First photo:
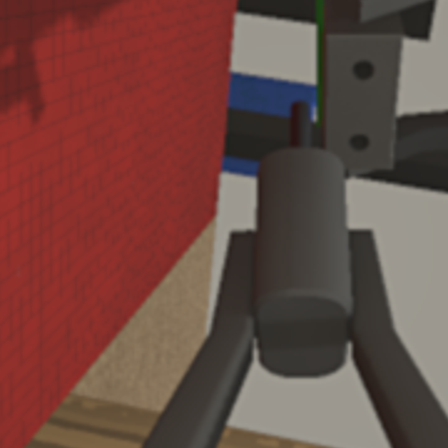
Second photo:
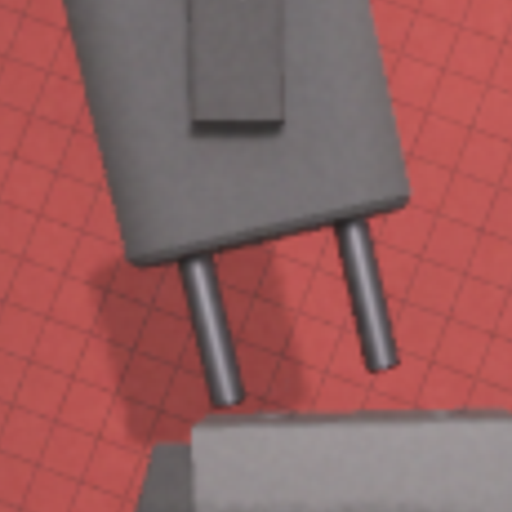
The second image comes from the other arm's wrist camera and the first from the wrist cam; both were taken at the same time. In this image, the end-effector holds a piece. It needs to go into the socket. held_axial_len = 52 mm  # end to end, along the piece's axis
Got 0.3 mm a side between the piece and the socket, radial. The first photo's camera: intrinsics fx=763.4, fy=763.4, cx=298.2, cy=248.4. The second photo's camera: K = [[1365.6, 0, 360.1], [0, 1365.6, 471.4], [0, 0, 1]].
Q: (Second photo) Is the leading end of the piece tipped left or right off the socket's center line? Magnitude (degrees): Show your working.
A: Leading end at (306, 388)
30 mm back along its center line: (249, 139)
If it were straight, that would be at (300, 133)
The difference has a component of 51.6 px left
At about 8.5 px/mm, that's 51.6 / 8.5 = 6.1 mm
Its back end leans asin(6.1 / 30) = 12° that way, so its leading end points right
Answer: Right, 12°
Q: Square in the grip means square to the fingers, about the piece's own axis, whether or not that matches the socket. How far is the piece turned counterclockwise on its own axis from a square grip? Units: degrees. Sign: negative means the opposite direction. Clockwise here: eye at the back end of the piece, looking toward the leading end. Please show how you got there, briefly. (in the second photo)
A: Across its leading end, its midline runs from (213, 409) to (400, 366)
Square in the fingers, that would run from (213, 409) to (400, 366)
So it's rolled about 0°
Answer: 0
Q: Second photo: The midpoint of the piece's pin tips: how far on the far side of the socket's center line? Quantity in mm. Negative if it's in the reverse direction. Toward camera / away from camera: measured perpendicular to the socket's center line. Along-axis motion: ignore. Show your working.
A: The second photo: leading end at (306, 388), socket at (358, 415)
The first photo: leading end at (300, 136), socket at (361, 108)
Let g be the gap along the axis, d the offset away from the second photo's camera, and s the offset to the right in the second photo
s ≈ -5.8 mm
In the second photo it looks 3.4 mm out along the axis: 1.0 g + 0.08 d = 3.4
In the first photo it looks -14.3 mm across the axis (right is positive): -0.99 d + 0.15 s = -14.3
Solving: g = 2.3 mm, d = 13.6 mm
Answer: 13.6
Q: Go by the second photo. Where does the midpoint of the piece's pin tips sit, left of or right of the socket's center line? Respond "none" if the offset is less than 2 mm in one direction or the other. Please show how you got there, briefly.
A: Leading end at (306, 388), socket at (358, 415)
Gap along the axis ≈ 2.4 mm
Pushed straight in, it lands at (307, 408)
Its miss has a component of 50.4 px left
Scale that way ≈ 8.65 px/mm
Offset = 50.4 / 8.65 = 5.8 mm
Answer: Left
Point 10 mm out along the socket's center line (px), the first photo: (363, 133)
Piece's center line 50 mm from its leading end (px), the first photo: (302, 330)
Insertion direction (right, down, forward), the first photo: [0.00, -0.69, 0.72]
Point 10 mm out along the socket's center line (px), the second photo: (356, 324)
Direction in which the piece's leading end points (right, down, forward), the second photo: [0.22, 0.97, 0.12]
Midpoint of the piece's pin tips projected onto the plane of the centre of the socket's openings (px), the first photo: (300, 129)
